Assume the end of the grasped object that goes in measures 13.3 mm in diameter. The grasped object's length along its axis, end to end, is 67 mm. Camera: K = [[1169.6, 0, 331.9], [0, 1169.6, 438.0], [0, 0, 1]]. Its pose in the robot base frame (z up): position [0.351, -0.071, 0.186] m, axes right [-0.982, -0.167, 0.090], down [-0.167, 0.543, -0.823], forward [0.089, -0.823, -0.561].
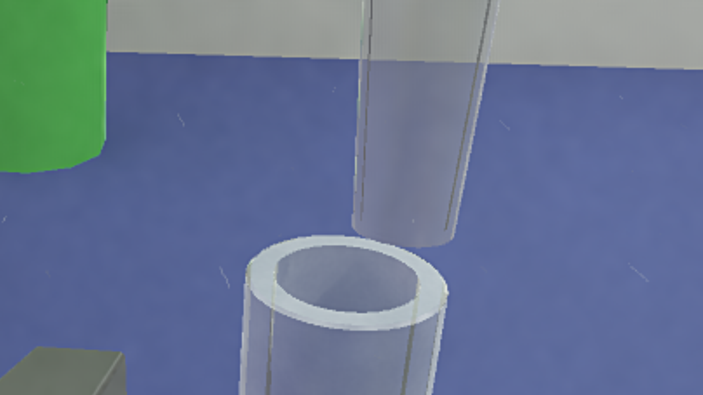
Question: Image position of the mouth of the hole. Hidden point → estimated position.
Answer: (347, 277)
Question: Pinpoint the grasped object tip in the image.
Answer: (403, 229)
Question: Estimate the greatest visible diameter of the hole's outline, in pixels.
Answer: 147
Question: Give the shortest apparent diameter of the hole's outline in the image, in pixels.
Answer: 66
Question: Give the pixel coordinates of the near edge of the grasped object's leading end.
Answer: (402, 246)
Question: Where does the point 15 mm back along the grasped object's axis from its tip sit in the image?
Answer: (420, 82)
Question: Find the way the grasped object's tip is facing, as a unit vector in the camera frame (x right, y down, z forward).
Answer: [-0.09, 0.87, 0.48]
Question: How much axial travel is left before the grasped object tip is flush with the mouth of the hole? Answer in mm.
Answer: 8.3 mm
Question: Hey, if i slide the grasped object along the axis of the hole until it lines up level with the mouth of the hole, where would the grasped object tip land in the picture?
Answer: (393, 300)
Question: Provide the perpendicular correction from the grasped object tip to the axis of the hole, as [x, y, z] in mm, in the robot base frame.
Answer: [5.6, -3.7, 0.0]
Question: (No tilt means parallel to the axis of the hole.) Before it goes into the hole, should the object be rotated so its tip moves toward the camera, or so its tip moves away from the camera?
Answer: It should be rotated so its tip moves away from the camera.
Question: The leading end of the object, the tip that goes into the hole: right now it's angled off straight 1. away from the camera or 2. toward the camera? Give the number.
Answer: 2
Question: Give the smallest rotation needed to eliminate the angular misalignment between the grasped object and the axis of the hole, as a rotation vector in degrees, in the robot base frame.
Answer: [-5, -1, 0]
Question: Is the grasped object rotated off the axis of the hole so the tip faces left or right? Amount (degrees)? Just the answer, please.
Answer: 1° right
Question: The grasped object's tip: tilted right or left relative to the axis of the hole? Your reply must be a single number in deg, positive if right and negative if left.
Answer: +1
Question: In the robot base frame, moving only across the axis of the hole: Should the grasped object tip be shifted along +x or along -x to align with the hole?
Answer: +x
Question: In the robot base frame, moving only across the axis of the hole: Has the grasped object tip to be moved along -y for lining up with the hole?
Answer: yes
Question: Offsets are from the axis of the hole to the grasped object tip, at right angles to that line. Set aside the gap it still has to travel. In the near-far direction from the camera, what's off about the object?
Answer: It's too near the camera.
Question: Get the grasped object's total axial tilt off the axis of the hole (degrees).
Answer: 5
